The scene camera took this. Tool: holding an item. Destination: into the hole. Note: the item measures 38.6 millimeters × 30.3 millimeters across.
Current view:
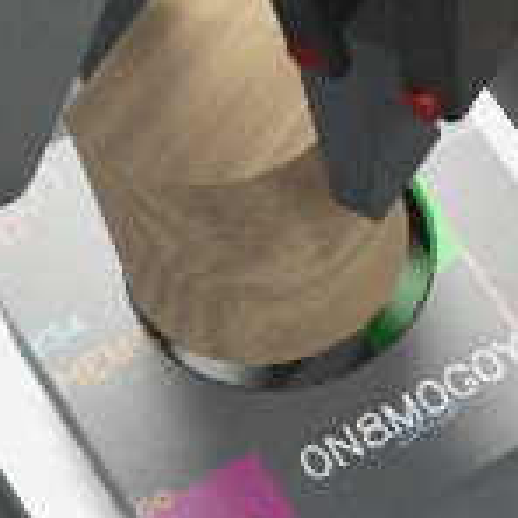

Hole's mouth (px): (280, 253)
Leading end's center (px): (266, 243)
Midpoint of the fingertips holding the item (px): (261, 112)
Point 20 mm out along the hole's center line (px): (259, 174)
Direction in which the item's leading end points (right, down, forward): [0.01, 0.43, 0.90]
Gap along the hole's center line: 1 mm
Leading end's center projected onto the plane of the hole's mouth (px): (267, 247)
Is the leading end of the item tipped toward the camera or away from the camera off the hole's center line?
Toward
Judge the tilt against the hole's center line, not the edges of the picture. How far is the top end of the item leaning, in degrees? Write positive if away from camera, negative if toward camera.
+2.9°
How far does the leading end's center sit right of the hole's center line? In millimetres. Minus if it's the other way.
-1
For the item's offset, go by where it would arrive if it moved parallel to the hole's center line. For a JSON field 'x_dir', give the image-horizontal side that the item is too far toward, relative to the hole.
left
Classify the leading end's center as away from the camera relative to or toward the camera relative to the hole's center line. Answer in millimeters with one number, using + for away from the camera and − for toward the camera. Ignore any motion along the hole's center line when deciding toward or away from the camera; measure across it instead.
1
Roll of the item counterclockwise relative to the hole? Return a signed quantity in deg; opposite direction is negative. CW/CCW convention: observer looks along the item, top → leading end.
28.5
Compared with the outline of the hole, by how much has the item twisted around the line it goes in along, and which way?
Anticlockwise, 28.5°.
